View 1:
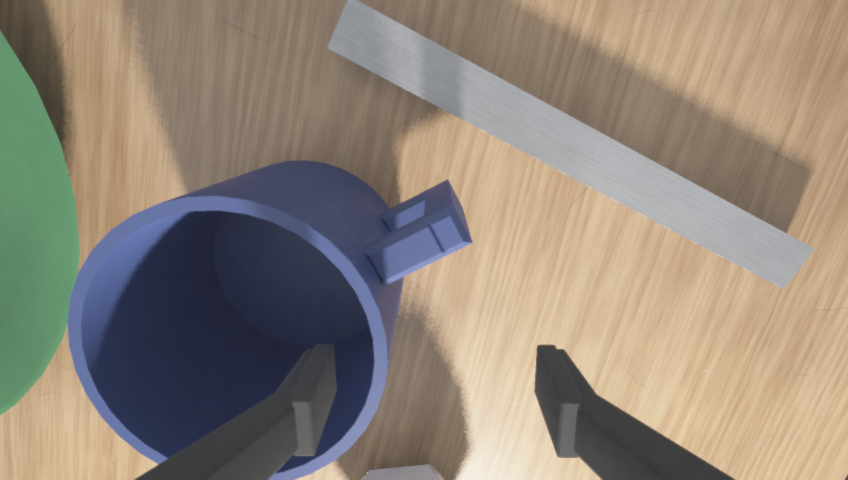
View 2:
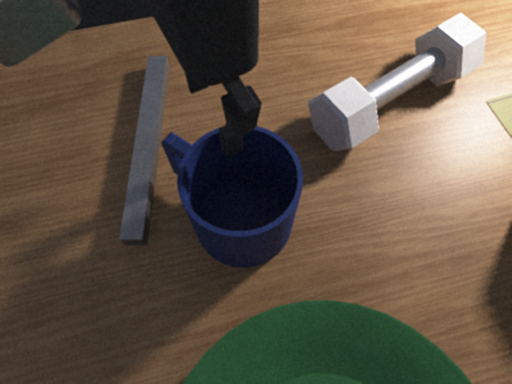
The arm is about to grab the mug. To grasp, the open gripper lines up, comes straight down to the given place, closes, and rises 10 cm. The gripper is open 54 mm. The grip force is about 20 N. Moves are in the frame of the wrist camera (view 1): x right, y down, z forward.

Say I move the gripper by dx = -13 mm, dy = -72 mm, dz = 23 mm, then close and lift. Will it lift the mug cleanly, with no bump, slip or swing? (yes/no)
no

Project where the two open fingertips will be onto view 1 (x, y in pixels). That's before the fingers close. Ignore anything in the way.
[307, 125] and [476, 123]

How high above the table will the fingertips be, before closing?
38 mm

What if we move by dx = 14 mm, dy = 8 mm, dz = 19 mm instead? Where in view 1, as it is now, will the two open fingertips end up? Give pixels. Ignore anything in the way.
[390, 376] and [564, 377]

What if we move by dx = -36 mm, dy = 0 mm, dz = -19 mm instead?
[167, 389] and [399, 390]
